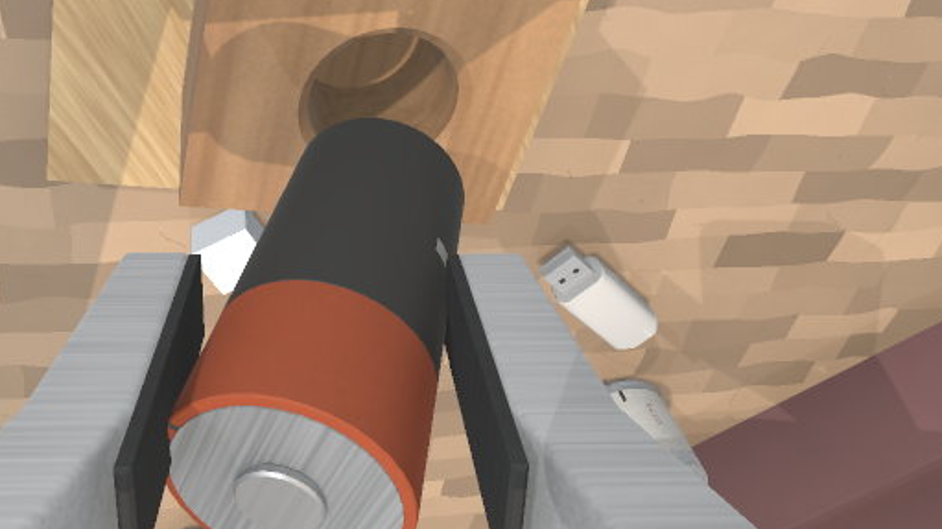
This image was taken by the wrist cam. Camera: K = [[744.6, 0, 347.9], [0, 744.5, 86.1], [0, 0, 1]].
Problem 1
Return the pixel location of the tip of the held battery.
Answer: (379, 189)

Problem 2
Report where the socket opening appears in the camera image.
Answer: (386, 107)

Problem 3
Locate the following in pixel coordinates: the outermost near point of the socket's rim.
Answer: (364, 44)

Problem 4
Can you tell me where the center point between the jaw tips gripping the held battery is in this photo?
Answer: (324, 294)

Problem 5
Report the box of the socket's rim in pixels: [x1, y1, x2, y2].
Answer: [309, 38, 461, 170]

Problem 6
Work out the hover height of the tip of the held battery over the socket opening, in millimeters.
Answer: 19.6 mm

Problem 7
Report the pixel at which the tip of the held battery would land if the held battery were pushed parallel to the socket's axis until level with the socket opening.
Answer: (356, 119)

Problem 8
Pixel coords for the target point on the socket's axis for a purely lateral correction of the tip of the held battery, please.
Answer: (414, 176)

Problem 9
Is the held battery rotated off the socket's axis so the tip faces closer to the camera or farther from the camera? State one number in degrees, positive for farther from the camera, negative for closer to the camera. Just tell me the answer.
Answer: 10.5

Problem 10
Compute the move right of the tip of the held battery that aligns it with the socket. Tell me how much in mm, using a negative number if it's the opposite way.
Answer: 5.7

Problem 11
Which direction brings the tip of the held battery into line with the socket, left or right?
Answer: right

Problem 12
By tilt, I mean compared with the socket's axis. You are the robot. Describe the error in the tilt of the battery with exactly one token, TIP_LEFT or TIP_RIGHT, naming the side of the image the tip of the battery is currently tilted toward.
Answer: TIP_RIGHT

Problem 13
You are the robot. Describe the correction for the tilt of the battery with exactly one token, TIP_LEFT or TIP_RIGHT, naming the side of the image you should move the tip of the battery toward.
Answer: TIP_LEFT

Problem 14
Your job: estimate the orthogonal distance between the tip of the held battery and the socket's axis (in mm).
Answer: 5.7 mm
